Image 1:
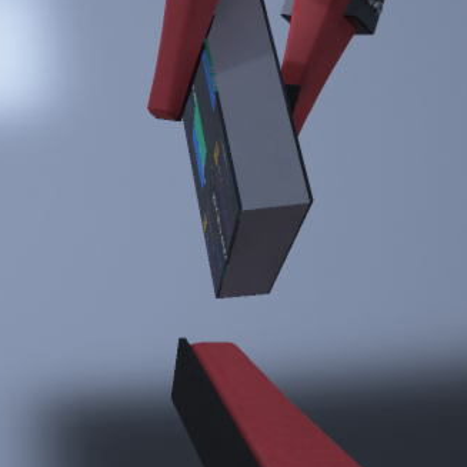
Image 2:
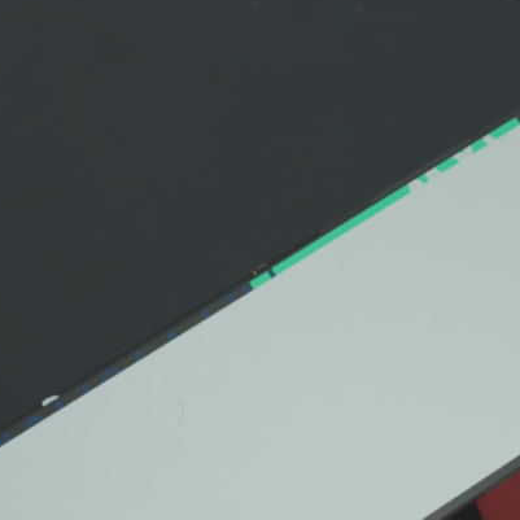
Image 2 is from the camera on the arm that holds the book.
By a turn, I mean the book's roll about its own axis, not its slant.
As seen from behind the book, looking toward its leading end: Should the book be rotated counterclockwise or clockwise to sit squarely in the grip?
clockwise
